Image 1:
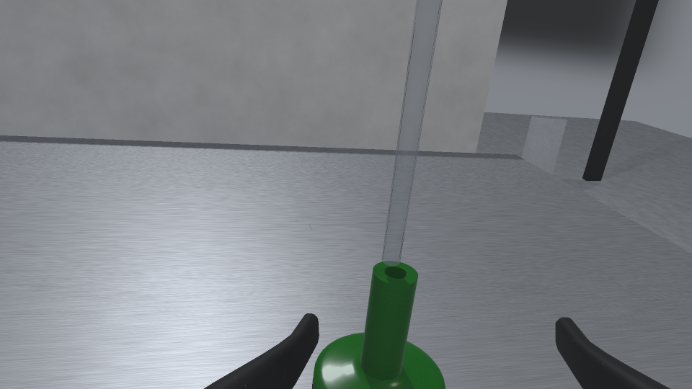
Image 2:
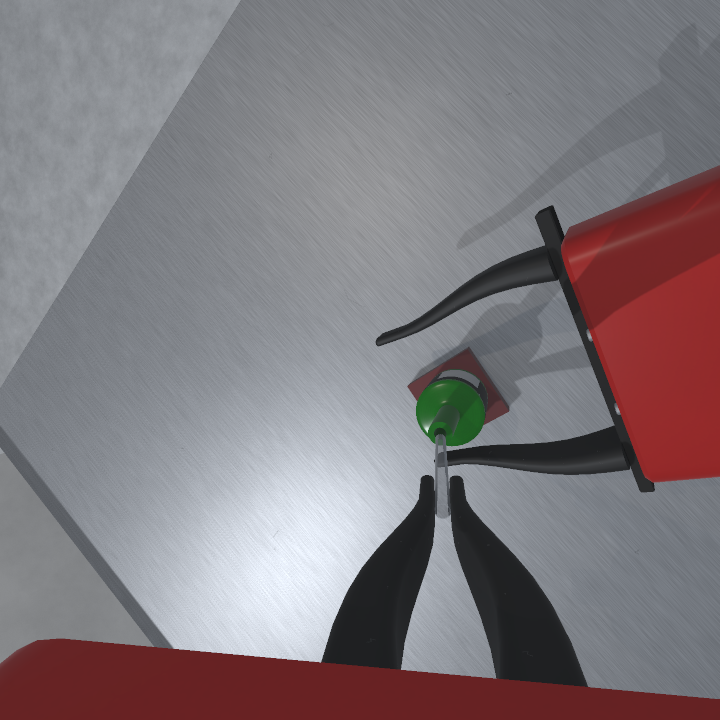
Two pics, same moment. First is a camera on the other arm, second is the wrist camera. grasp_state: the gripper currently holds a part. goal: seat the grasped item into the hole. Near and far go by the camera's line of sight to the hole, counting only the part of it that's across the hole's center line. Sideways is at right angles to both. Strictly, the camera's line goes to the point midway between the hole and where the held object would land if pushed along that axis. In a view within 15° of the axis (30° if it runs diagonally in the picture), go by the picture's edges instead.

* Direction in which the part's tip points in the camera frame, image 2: [0.17, -0.11, 0.98]
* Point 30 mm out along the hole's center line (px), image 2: [429, 456]
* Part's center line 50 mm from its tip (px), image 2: [441, 477]
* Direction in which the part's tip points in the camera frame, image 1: [-0.07, 0.86, 0.51]
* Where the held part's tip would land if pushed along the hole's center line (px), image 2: [441, 436]
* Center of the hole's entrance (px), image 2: [440, 433]
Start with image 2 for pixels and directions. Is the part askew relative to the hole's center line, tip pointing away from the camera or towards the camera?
Away
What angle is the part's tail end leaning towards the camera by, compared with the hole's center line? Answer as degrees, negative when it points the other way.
+7
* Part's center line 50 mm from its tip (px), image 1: [418, 71]
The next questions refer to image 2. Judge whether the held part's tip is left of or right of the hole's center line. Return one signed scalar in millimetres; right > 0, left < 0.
+1
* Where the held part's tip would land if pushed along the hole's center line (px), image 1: [389, 271]
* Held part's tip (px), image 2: [440, 439]
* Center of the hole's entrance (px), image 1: [395, 272]
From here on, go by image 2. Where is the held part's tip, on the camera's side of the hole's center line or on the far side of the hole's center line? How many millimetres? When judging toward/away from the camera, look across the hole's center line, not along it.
Far side, 1 mm
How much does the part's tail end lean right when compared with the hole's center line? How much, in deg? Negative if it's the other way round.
+7
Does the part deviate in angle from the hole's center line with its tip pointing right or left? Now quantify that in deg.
Left, 7 degrees
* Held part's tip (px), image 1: [390, 260]
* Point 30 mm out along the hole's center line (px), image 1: [412, 165]
